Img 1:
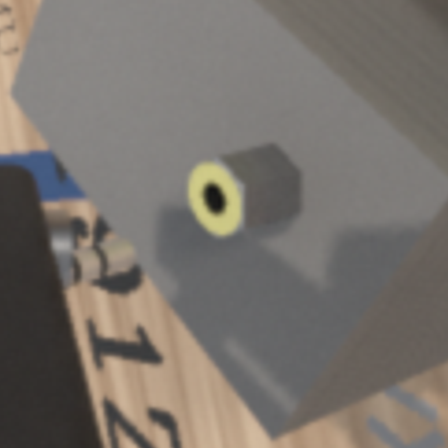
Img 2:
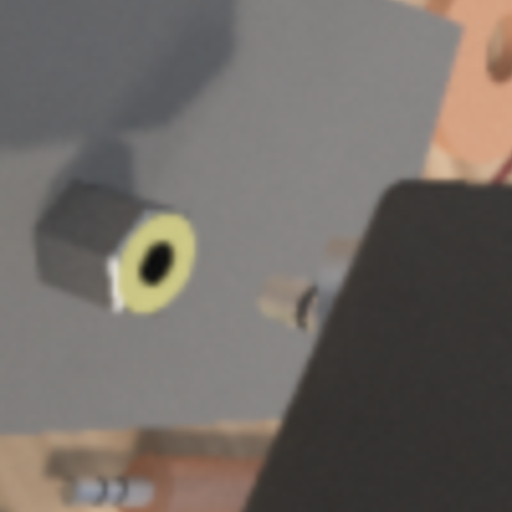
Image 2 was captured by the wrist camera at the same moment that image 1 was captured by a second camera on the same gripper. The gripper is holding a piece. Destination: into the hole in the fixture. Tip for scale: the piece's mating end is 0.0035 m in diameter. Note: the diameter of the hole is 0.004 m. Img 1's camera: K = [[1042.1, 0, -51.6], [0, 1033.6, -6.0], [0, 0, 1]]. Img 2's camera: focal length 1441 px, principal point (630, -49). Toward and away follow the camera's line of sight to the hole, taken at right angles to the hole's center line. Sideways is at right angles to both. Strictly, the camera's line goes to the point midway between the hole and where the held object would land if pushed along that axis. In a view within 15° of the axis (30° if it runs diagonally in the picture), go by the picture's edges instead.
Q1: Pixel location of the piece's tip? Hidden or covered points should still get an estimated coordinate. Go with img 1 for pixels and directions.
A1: (128, 251)

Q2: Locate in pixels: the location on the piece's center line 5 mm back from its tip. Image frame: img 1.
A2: (92, 262)

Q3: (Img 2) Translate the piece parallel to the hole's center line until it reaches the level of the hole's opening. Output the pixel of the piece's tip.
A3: (139, 244)

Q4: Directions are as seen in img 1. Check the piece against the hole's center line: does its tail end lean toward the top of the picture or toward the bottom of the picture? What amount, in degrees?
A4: 0°

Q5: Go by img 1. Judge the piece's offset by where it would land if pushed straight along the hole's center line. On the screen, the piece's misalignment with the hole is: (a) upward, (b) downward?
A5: (b) downward

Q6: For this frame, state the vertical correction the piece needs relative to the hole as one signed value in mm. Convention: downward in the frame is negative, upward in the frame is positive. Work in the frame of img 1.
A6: +3.0 mm

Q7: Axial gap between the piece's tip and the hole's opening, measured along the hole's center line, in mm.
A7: 14.3 mm

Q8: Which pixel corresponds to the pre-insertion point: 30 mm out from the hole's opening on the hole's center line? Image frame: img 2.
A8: (445, 370)

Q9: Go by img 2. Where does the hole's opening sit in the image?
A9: (156, 263)

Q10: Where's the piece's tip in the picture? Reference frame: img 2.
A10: (270, 292)

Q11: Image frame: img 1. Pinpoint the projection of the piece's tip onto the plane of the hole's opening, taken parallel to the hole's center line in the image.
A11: (224, 223)

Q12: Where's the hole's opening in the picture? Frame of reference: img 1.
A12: (214, 198)

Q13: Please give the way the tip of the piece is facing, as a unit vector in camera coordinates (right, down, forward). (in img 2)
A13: [-0.87, -0.17, 0.46]

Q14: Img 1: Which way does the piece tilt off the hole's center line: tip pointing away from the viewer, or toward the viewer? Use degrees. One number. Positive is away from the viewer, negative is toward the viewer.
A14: 0

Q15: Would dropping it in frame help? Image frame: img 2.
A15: Yes

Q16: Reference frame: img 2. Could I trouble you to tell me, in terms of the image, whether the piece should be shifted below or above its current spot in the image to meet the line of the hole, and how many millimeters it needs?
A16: Below, 0.9 mm
